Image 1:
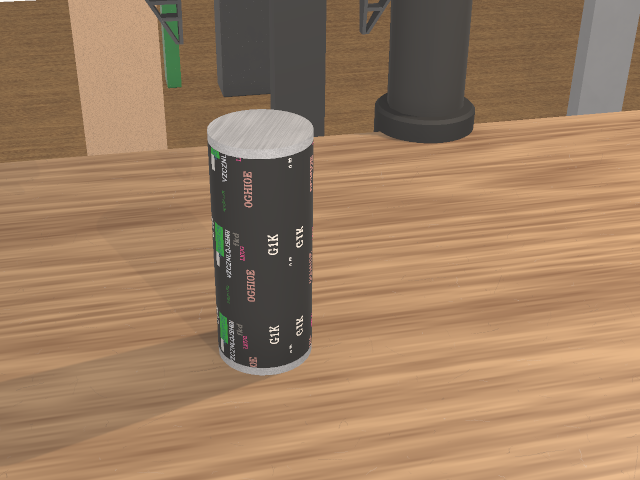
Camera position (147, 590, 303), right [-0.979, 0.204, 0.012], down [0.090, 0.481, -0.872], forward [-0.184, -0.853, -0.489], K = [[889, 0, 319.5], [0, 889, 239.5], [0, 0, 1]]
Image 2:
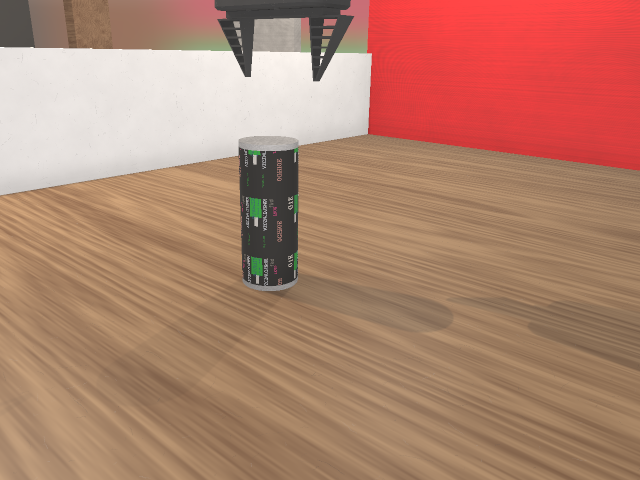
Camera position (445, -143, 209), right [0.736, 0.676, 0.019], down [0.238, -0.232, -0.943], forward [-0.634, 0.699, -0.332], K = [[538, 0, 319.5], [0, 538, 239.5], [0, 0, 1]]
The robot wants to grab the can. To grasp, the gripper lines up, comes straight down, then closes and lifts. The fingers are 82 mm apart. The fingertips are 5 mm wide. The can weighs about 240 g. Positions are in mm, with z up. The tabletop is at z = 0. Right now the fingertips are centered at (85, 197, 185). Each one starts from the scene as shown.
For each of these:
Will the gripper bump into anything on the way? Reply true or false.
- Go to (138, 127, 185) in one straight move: false
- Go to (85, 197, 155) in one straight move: false
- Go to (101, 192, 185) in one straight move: false
